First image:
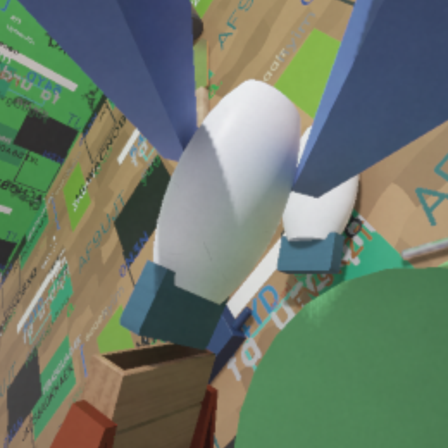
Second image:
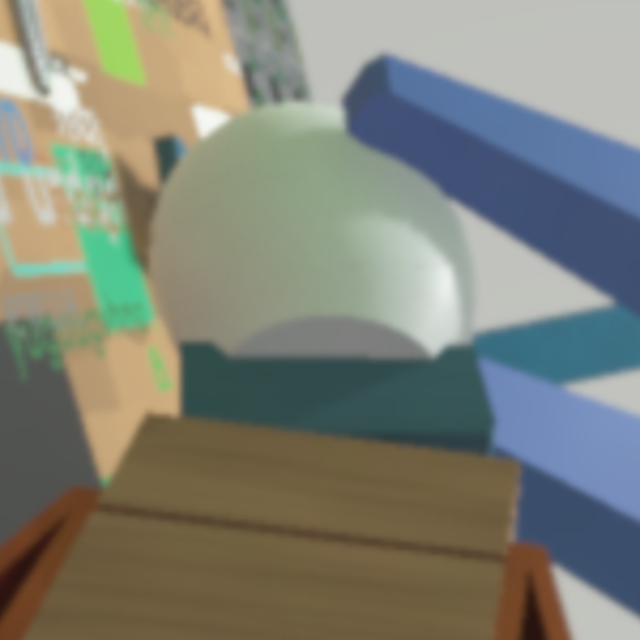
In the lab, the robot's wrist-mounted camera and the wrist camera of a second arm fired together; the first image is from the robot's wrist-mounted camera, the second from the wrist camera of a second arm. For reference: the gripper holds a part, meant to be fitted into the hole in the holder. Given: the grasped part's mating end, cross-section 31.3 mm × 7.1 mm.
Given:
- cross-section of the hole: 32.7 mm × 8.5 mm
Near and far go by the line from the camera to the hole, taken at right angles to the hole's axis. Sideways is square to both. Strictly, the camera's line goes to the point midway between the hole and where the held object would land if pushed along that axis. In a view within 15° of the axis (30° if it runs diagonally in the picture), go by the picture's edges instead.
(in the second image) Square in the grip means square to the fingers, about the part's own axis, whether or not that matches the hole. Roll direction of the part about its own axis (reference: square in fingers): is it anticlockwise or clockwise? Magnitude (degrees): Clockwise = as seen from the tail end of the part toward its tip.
29° clockwise
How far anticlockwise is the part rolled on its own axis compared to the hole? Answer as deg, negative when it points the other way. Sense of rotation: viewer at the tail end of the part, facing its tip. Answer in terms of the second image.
+1
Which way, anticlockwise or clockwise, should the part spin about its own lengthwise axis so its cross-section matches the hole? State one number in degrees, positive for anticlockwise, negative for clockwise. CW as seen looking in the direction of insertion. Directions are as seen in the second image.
-1
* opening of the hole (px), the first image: (160, 353)
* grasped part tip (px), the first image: (165, 338)
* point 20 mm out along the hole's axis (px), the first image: (179, 283)
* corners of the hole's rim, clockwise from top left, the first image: (101, 355), (188, 340), (209, 352), (124, 370)
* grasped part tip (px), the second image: (343, 460)
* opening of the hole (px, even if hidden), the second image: (336, 483)
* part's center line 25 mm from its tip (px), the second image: (325, 334)
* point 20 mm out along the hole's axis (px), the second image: (370, 378)
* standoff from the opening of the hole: 4.5 mm
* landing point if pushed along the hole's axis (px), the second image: (335, 485)
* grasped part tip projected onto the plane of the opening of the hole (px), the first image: (161, 354)
